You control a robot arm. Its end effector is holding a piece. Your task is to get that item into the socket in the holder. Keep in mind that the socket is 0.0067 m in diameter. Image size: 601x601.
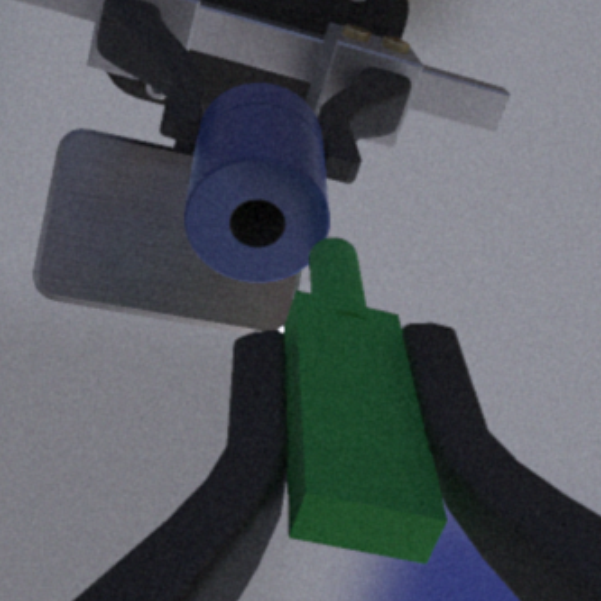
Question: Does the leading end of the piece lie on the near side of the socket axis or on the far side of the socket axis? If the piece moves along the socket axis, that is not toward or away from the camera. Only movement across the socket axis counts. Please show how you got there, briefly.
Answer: Leading end at (333, 258), socket at (257, 223)
Gap along the axis ≈ 1.9 mm
Pushed straight in, it lands at (332, 250)
Its miss has a component of 28.8 px to the far side
Scale that way ≈ 6.9 px/mm
Offset = 28.8 / 6.9 = 4.2 mm
Answer: Far side

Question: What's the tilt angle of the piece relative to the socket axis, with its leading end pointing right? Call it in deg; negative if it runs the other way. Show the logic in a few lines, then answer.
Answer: Leading end at (333, 258)
30 mm back along its center line: (352, 407)
If it were straight, that would be at (350, 428)
The difference has a component of 2.2 px right
At about 10.54 px/mm, that's 2.2 / 10.54 = 0.2 mm
Its back end leans asin(0.2 / 30) = 0° that way
Answer: 0

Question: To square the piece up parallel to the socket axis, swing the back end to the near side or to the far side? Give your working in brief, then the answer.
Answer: If it were straight, the piece would be seen about 33° from end-on
It's seen about 28° from end-on
Its back end leans 33 - 28 = 5° to the near side, so its leading end points to the far side
Answer: Far side

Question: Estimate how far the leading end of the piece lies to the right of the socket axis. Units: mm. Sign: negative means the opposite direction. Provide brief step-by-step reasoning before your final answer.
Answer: Leading end at (333, 258), socket at (257, 223)
Gap along the axis ≈ 1.9 mm
Pushed straight in, it lands at (332, 250)
Its miss has a component of 73.8 px right
Scale that way ≈ 8.08 px/mm
Offset = 73.8 / 8.08 = 9.1 mm
Answer: 9.1

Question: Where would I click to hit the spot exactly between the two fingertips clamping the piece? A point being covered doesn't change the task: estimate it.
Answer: (343, 339)

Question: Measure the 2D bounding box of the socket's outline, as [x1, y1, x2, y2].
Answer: [230, 200, 284, 246]

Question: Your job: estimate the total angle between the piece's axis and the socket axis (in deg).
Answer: 5°
